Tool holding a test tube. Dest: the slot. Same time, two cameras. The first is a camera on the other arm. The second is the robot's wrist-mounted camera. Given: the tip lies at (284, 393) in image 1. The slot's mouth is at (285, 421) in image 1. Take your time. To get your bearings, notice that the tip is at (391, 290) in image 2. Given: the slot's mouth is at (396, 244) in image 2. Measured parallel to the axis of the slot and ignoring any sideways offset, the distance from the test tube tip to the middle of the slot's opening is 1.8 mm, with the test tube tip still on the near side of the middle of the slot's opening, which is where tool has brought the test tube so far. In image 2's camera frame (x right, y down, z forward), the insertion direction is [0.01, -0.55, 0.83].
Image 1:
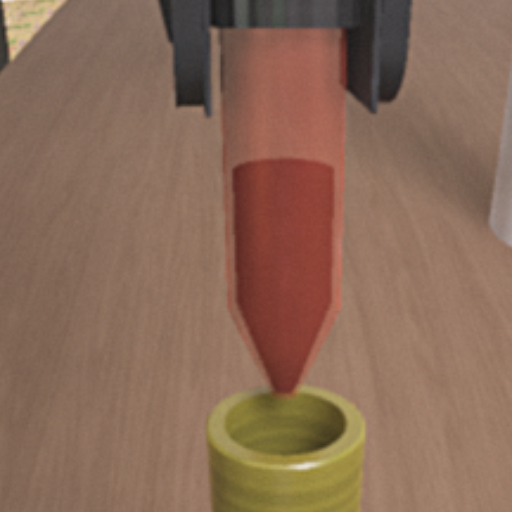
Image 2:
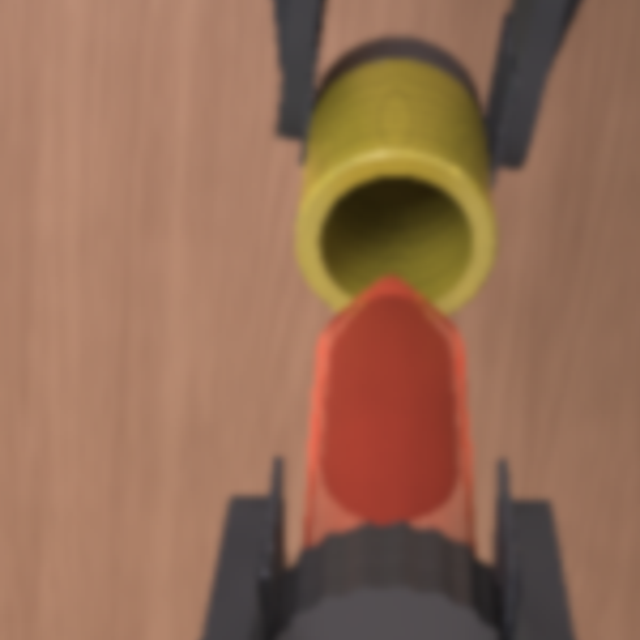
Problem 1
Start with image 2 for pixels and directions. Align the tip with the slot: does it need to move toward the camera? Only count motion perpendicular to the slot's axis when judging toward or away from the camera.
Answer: yes
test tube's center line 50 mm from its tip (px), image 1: (283, 37)
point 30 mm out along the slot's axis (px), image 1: (285, 215)
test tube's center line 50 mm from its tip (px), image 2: (389, 594)
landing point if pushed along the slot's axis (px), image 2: (391, 282)
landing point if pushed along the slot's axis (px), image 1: (284, 403)
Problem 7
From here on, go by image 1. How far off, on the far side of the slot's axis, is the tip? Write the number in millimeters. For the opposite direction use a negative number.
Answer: 5.0
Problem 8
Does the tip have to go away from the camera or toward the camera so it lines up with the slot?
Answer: toward
